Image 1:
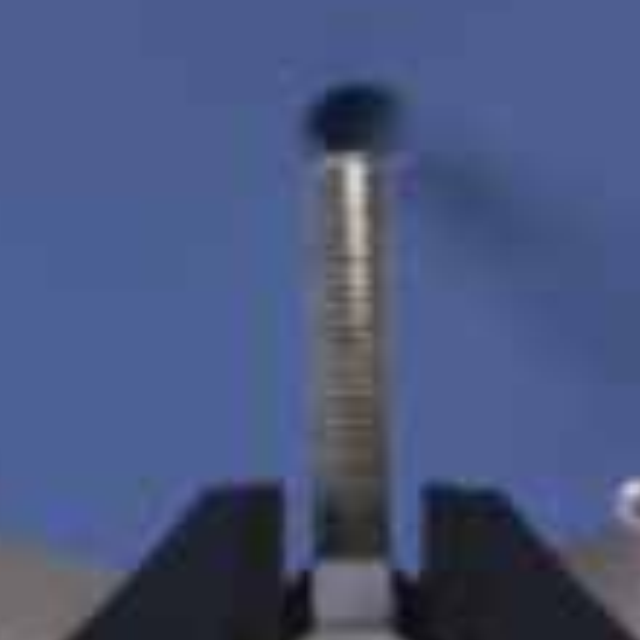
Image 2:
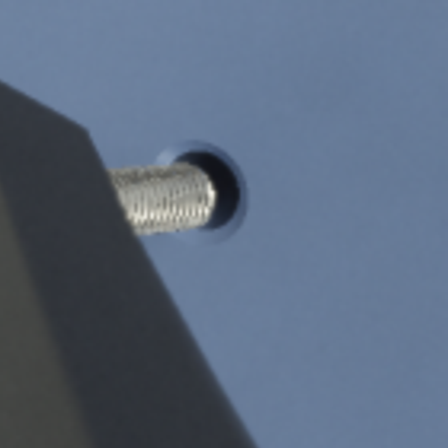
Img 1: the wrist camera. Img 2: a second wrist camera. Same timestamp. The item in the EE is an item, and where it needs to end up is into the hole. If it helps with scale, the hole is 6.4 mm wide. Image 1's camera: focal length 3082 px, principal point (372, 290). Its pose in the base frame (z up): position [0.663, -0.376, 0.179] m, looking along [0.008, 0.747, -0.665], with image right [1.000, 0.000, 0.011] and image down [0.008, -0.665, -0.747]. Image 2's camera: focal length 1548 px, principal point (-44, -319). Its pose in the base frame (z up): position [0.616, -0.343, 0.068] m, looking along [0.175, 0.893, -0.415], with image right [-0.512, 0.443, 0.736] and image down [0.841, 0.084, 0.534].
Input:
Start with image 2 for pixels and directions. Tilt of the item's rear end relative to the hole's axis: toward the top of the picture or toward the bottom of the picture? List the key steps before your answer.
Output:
Tip at (188, 196)
10 mm back along its center line: (118, 202)
If it were straight, that would be at (145, 225)
The difference has a component of 19.3 px toward the top of the picture
At about 13.99 px/mm, that's 19.3 / 13.99 = 1.4 mm
Its rear end leans asin(1.4 / 10) = 8° that way, so its tip points toward the bottom of the picture
Answer: up

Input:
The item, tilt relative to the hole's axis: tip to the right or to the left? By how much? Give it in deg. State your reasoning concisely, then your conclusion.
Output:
Tip at (188, 196)
10 mm back along its center line: (118, 202)
If it were straight, that would be at (145, 225)
The difference has a component of 28.5 px to the left
At about 13.06 px/mm, that's 28.5 / 13.06 = 2.2 mm
Its rear end leans asin(2.2 / 10) = 13° that way, so its tip points to the right
Answer: 13 degrees right
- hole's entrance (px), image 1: (362, 133)
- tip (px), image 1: (349, 173)
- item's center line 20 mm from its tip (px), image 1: (350, 441)
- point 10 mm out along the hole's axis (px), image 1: (362, 233)
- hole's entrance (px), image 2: (197, 192)
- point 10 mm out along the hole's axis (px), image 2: (157, 221)
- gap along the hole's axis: 4.2 mm
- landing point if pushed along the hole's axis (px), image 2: (204, 185)
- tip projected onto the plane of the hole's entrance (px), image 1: (349, 132)
